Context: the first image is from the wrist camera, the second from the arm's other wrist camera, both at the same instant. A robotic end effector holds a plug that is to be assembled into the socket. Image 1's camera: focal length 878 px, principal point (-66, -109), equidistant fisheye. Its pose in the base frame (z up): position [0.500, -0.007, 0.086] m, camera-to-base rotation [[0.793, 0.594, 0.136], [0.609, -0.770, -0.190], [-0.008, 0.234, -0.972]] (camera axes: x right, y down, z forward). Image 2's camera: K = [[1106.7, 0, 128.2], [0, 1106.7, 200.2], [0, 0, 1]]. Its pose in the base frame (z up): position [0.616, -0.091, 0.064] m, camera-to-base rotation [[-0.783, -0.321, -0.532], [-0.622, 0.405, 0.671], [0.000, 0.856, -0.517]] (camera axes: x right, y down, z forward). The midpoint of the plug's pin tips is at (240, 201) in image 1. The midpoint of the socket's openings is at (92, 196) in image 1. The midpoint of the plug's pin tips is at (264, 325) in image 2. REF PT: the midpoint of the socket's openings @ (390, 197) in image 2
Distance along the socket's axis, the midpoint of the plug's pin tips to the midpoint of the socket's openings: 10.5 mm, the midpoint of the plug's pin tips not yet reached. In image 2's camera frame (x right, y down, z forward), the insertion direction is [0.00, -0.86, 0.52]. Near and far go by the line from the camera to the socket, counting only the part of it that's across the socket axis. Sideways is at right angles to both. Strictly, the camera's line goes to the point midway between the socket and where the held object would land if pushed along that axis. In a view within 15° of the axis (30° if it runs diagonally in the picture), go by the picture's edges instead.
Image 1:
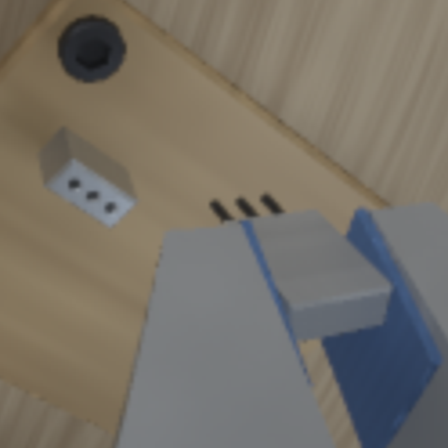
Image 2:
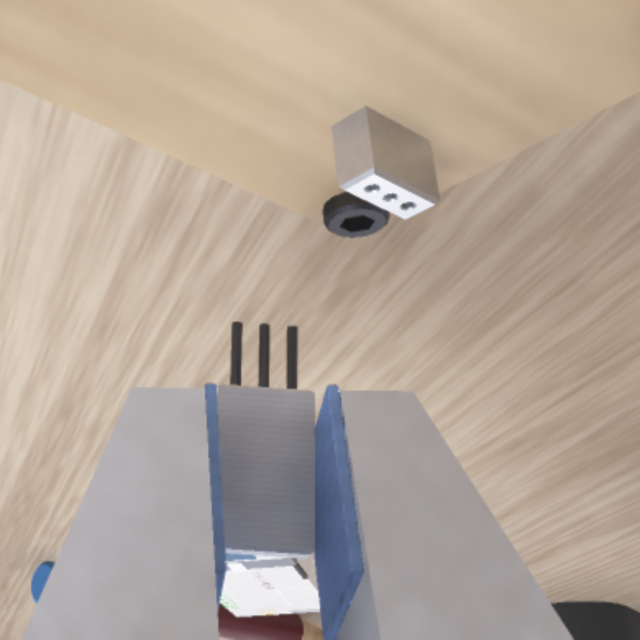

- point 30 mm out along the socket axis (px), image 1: (150, 410)
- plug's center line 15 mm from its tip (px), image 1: (310, 282)
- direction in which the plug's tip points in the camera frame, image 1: [-0.06, -0.11, 0.99]
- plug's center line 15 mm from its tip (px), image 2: (261, 490)
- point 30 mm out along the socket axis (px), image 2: (436, 521)
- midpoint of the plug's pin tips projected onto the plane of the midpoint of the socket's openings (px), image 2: (257, 226)
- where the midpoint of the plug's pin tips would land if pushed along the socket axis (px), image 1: (210, 145)
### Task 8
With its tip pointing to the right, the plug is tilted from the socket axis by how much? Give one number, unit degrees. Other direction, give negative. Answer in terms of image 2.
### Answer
+5
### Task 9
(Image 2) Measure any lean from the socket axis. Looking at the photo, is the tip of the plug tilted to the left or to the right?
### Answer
To the right.
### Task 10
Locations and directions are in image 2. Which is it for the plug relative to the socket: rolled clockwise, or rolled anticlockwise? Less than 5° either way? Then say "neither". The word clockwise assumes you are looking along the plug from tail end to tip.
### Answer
anticlockwise
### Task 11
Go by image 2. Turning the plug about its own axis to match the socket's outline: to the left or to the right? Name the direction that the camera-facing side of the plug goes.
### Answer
right
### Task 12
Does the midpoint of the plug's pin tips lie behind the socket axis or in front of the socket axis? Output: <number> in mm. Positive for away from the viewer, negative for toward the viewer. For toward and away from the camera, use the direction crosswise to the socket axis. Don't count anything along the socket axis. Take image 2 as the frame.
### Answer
+3
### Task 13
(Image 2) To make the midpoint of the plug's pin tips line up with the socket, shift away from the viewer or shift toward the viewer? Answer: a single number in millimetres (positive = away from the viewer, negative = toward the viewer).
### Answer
-3
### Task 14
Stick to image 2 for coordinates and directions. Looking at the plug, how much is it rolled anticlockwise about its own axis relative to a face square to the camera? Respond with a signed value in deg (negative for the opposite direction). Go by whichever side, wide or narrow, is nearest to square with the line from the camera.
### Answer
-7
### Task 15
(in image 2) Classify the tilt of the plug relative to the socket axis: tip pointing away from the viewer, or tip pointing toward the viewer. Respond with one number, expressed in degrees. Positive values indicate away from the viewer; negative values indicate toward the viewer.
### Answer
-6
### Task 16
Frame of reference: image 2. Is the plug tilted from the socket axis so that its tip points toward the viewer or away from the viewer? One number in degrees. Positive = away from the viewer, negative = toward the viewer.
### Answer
-6
